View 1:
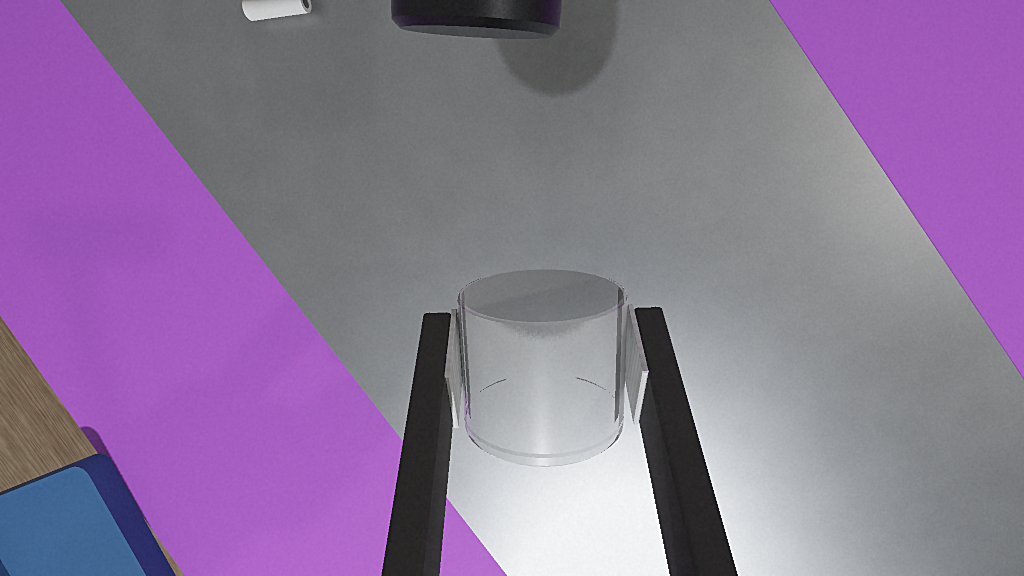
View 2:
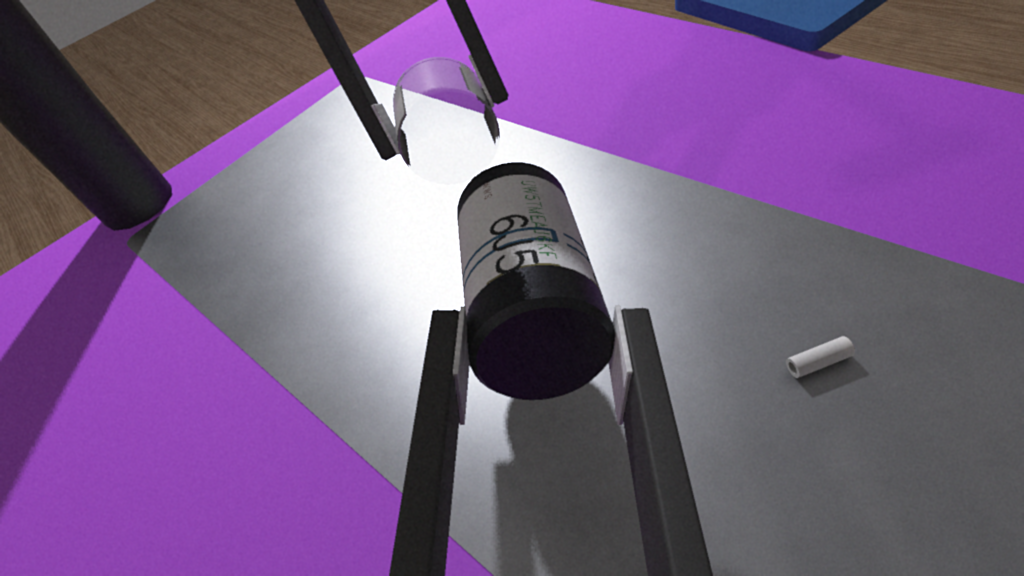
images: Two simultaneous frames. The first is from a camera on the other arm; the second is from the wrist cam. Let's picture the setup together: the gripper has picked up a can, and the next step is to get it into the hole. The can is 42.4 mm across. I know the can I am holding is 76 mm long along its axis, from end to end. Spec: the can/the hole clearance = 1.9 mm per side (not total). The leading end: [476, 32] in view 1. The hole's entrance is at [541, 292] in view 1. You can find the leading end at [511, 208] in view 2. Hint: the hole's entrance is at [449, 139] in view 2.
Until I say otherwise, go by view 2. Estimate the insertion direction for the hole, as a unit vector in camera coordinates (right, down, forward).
[-0.21, -0.64, 0.74]

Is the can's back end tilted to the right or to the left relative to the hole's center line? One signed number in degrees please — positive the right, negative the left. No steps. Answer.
-5

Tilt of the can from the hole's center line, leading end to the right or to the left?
right

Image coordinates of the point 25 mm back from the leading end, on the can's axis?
[520, 248]

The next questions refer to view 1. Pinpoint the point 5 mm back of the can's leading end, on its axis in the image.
[476, 11]

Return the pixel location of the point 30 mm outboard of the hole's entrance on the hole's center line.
[539, 187]

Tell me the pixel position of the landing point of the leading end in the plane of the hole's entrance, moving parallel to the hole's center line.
[488, 291]

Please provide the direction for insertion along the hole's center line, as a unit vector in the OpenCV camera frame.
[0.03, 0.95, 0.31]

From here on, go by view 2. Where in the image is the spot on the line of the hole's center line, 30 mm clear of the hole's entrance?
[458, 171]

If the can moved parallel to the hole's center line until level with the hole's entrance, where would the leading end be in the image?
[481, 129]

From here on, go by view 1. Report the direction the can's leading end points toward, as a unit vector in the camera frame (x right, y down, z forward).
[-0.05, 0.94, 0.34]
